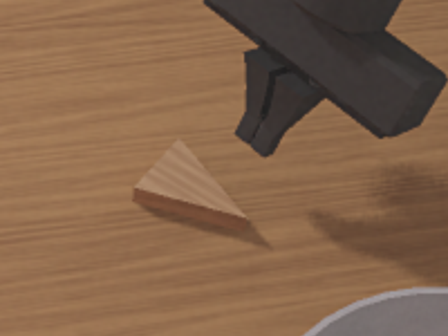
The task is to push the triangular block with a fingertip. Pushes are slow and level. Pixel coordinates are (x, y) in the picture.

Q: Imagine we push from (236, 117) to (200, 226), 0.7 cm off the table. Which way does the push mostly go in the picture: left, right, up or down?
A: down

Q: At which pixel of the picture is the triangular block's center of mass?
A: (185, 187)

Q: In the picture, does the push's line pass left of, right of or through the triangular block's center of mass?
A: Right of it

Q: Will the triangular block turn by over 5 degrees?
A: Yes.
